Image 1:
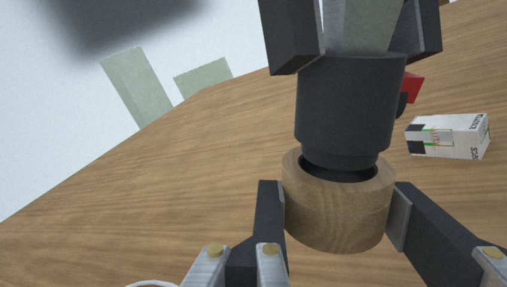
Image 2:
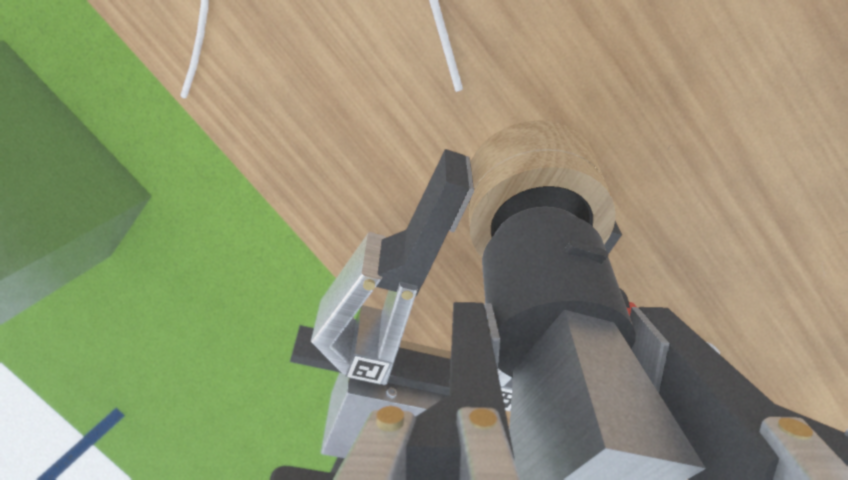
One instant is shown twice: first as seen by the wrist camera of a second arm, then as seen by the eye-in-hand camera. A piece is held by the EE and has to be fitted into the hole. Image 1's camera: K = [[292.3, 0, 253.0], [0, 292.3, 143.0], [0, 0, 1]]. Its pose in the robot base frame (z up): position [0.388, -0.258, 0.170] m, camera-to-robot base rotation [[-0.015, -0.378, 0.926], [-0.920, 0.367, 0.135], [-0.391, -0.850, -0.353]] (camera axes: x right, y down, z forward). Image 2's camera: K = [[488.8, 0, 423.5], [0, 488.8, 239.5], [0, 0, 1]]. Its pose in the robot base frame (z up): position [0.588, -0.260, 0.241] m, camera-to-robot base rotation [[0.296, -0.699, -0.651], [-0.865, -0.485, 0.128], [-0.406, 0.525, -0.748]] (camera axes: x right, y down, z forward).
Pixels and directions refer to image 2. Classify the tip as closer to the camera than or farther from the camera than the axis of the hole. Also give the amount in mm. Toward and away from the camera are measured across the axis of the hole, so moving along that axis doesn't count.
farther, 1.4 mm
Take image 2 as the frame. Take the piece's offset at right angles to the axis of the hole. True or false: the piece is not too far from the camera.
False
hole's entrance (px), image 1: (336, 163)
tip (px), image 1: (337, 154)
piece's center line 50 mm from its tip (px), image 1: (354, 22)
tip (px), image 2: (538, 242)
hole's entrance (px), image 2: (541, 227)
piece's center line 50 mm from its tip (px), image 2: (567, 381)
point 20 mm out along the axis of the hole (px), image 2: (551, 271)
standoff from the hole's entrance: 5.1 mm
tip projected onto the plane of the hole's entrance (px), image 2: (536, 231)
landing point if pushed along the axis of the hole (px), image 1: (336, 165)
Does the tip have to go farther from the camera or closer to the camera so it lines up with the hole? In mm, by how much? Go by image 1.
farther, 2.3 mm
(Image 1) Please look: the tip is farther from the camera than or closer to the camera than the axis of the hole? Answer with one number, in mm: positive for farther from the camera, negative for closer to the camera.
-2.3
